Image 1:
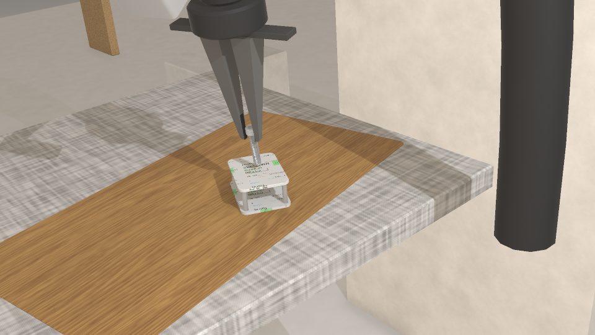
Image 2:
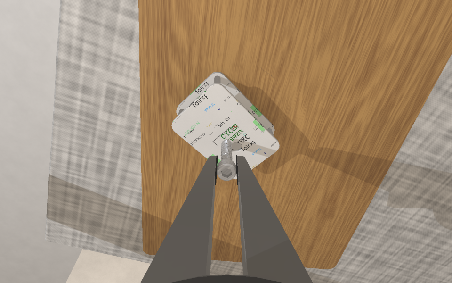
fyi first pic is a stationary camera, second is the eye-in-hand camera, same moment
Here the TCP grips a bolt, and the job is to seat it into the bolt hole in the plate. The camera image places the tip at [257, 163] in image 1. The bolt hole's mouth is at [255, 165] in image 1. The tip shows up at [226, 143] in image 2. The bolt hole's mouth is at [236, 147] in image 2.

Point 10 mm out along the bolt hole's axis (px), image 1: [255, 156]
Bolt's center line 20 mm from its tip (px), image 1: [254, 147]
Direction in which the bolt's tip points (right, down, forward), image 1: [0.12, 0.83, 0.55]
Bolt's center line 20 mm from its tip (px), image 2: [226, 155]
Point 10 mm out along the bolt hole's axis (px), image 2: [236, 154]
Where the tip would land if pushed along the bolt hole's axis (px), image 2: [226, 139]
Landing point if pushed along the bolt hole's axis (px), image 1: [258, 169]
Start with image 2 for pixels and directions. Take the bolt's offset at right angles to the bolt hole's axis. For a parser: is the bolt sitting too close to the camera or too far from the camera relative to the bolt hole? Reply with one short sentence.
It is too close to the camera.
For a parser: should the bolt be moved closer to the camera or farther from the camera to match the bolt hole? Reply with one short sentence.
It should be moved farther from the camera.
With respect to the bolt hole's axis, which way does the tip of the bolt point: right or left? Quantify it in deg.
0°
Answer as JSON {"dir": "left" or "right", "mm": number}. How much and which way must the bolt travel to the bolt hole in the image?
{"dir": "right", "mm": 7.3}
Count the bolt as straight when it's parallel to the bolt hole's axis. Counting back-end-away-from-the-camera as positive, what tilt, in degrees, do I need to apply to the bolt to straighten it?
8 degrees
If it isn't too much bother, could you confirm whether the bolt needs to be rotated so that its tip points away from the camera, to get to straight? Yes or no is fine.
No
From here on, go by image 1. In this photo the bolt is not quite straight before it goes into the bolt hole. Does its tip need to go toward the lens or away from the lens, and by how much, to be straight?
Toward the lens, 7°
